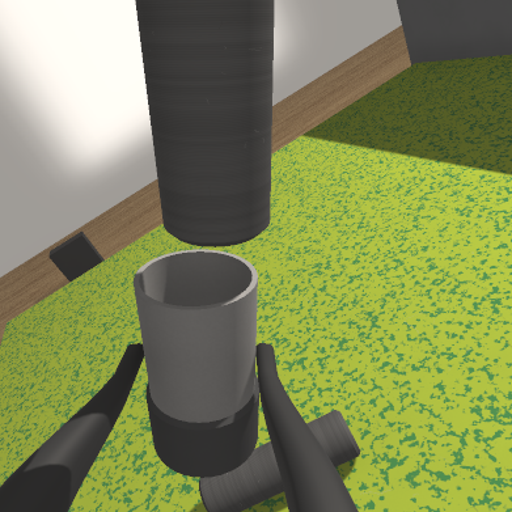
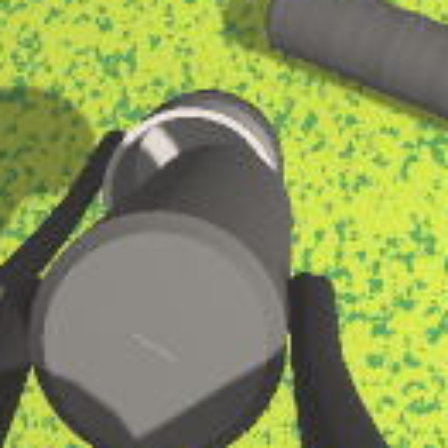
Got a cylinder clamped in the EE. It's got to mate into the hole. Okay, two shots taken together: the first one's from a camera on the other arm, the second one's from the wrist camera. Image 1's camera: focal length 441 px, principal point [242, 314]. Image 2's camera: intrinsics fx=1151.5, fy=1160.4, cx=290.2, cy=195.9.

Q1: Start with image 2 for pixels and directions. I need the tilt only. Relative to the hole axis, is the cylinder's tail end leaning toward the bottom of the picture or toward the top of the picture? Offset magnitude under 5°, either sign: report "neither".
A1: neither
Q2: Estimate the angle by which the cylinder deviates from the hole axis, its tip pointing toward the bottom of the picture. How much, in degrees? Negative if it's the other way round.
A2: 0
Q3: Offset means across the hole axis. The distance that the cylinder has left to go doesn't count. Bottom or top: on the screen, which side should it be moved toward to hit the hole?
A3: top
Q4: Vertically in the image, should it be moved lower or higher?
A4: Higher
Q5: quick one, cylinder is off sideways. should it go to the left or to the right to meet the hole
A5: to the left
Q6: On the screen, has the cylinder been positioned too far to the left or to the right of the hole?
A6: It has been positioned too far to the right.
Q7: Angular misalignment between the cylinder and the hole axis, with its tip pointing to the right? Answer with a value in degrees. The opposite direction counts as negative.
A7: 1
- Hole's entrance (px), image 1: [196, 276]
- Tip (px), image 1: [217, 227]
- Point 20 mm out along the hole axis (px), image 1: [191, 207]
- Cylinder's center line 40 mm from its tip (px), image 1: [208, 52]
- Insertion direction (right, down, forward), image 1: [0.00, 0.83, 0.55]
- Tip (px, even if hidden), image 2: [217, 218]
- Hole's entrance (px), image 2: [190, 197]
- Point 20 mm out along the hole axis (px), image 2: [182, 211]
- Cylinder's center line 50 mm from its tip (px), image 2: [192, 270]
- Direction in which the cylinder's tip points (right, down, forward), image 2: [0.01, -0.13, 0.99]
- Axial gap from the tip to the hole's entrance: 14.0 mm
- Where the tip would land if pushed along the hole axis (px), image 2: [221, 208]
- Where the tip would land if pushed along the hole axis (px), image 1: [218, 273]
